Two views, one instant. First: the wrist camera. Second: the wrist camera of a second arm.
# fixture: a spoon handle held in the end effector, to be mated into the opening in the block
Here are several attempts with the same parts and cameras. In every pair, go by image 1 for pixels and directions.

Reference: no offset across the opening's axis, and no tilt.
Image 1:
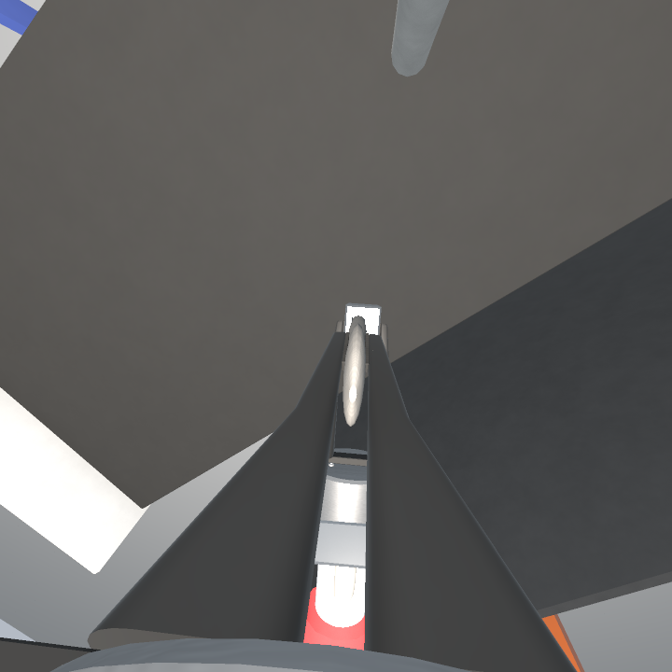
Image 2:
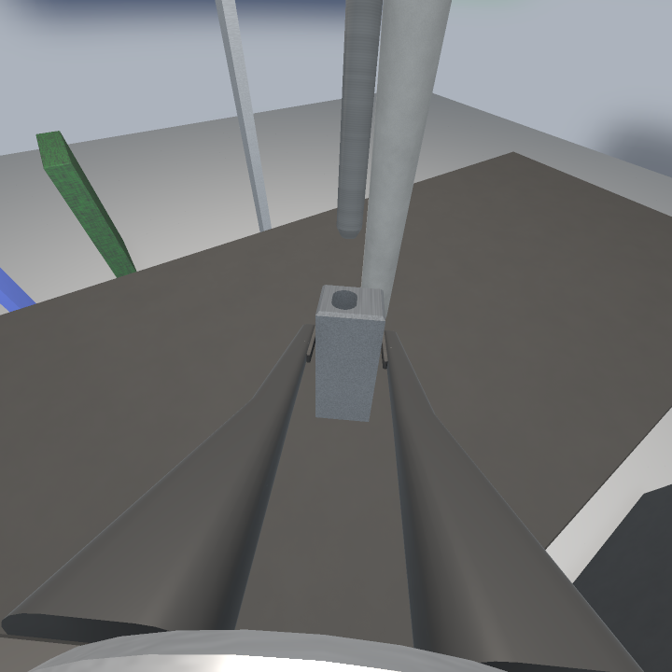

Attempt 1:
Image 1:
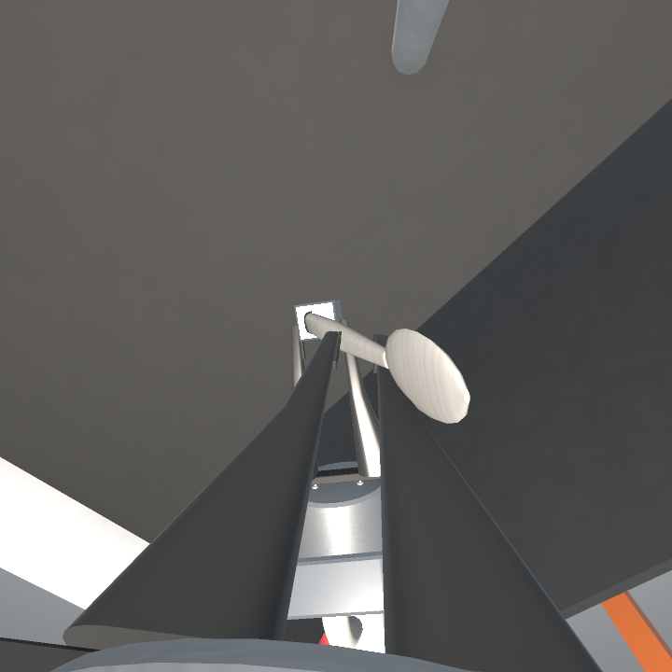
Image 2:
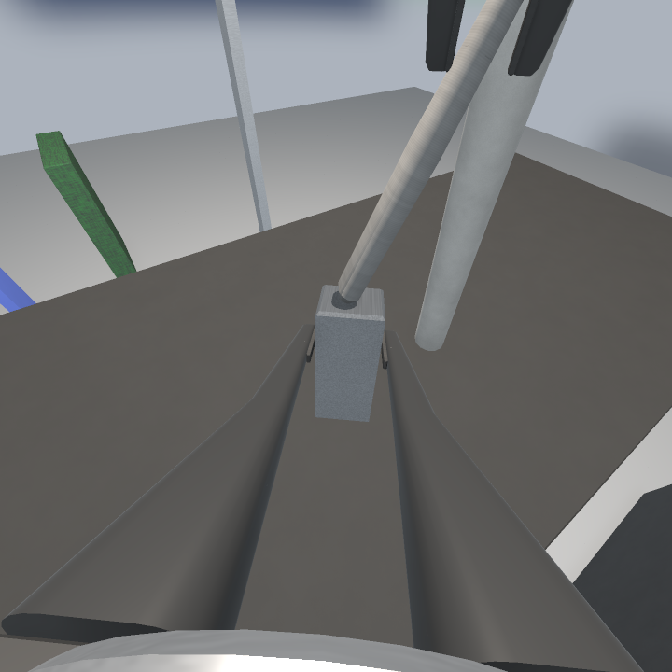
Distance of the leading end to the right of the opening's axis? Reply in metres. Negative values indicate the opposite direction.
0.000

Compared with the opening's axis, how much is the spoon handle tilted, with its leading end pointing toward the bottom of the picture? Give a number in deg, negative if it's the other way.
-1.4

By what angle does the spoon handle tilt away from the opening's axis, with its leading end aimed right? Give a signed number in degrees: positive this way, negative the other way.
-21.3

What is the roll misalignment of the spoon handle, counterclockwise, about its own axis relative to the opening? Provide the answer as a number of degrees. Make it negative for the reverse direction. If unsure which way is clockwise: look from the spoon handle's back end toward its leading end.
8.1

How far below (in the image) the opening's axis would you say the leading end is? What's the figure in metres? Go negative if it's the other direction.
0.000

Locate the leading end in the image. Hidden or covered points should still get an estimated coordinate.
[311, 323]

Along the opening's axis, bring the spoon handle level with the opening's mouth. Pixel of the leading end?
[312, 322]

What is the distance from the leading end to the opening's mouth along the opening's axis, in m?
0.001 m

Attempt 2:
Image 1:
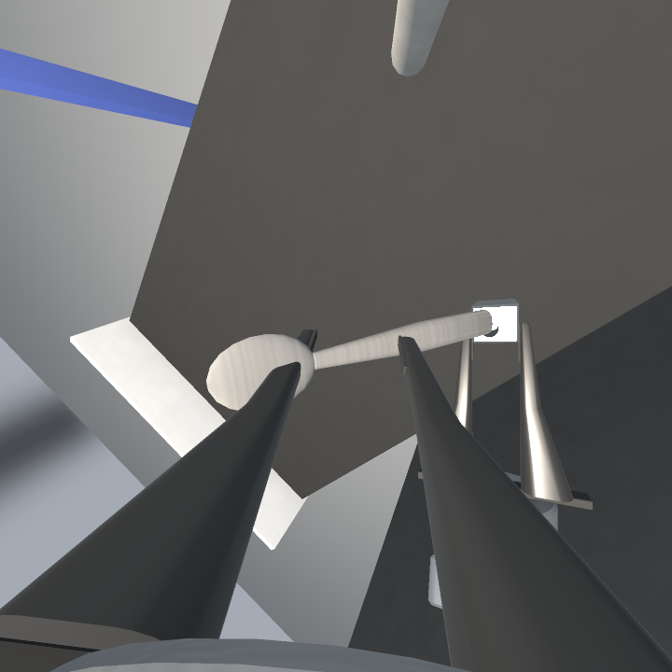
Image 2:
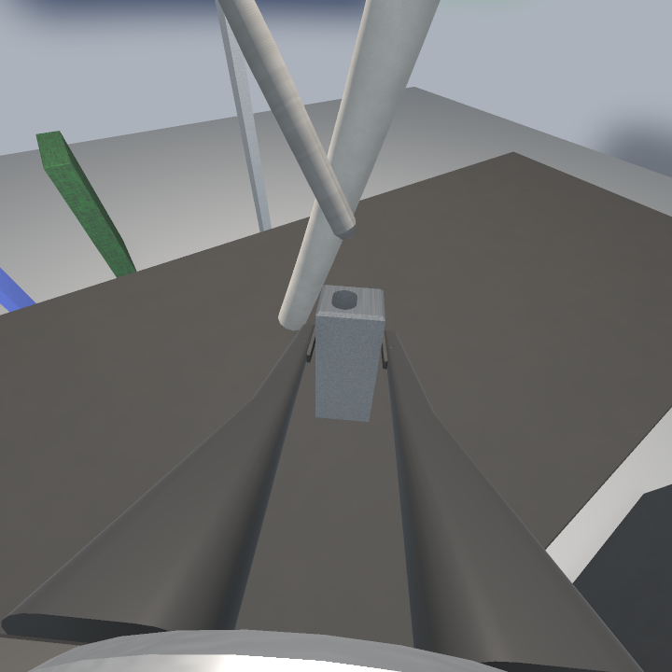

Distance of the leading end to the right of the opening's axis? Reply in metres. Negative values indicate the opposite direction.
-0.001

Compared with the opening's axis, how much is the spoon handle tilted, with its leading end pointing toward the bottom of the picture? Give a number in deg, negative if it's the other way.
-3.4

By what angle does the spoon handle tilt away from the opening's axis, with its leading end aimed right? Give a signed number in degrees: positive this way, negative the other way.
29.2

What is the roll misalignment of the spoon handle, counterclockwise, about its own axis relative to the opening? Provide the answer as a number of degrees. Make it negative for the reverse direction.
5.0

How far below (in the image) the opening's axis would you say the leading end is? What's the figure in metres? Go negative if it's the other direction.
-0.006

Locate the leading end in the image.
[487, 321]

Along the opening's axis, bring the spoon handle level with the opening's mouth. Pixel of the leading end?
[489, 316]

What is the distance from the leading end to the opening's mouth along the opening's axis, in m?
0.027 m

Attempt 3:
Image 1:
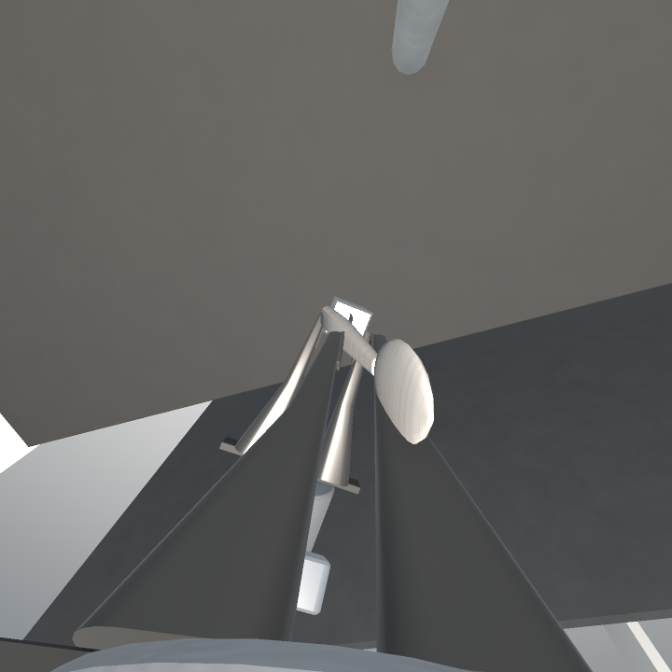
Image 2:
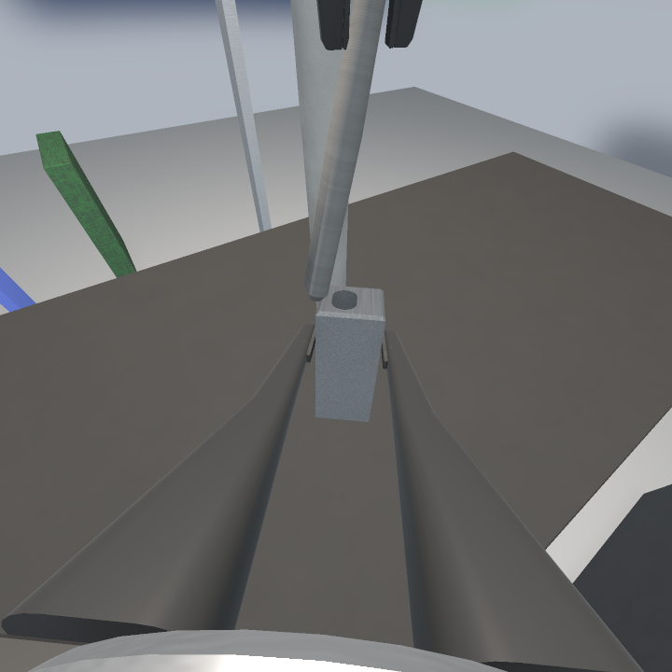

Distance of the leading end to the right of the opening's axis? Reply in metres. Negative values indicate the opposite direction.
-0.013

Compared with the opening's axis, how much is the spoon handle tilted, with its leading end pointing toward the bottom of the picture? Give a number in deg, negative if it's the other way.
-3.0

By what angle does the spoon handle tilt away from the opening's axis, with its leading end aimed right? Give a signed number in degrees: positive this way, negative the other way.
-8.8

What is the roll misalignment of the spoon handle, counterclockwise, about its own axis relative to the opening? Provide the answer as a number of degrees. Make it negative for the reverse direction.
17.5

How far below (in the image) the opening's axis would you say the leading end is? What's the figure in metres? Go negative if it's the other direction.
-0.005

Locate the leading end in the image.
[326, 316]

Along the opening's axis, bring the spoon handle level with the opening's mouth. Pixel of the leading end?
[326, 316]

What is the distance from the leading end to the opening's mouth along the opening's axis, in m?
0.001 m

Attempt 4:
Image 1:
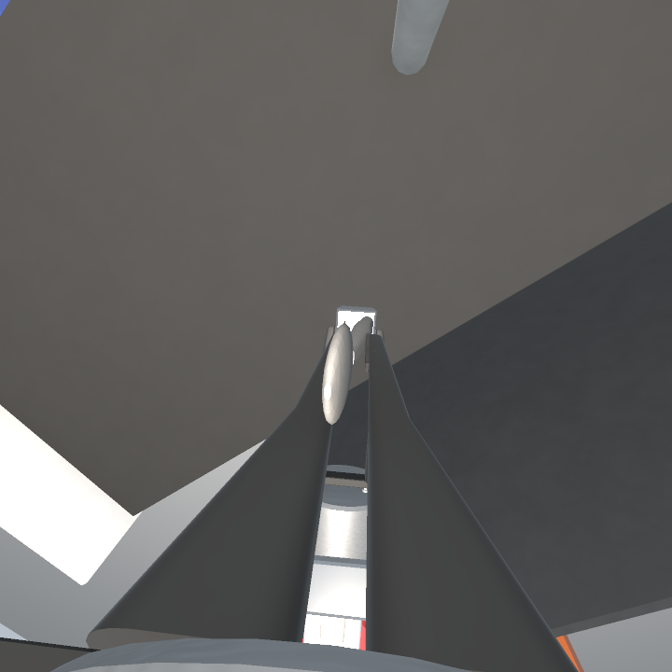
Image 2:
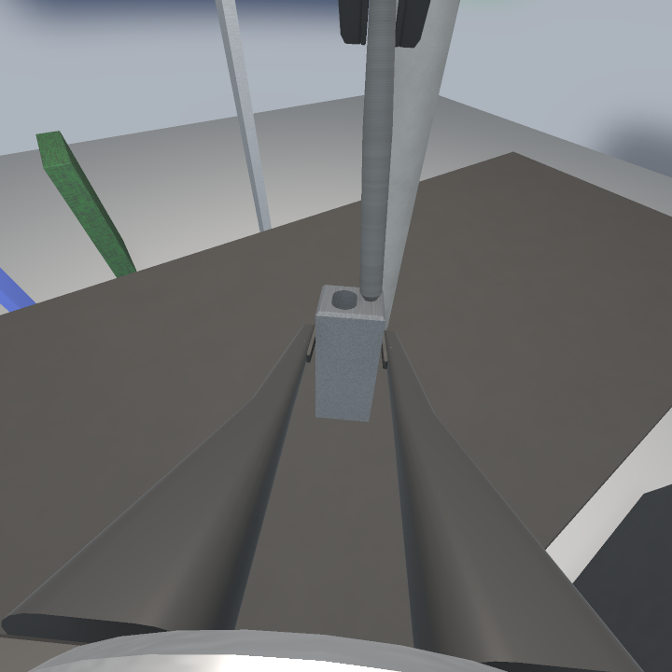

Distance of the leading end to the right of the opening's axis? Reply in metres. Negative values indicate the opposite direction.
0.012

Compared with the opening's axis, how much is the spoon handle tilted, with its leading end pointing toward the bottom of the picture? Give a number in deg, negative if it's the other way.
0.4

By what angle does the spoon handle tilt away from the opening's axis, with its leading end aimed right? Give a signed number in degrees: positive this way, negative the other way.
4.1

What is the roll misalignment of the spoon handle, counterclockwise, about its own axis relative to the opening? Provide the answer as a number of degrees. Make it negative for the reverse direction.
0.0

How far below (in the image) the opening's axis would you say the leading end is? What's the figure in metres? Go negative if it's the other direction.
-0.002

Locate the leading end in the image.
[366, 326]

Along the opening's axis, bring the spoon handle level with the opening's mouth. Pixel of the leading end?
[366, 326]

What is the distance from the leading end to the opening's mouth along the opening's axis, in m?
0.001 m
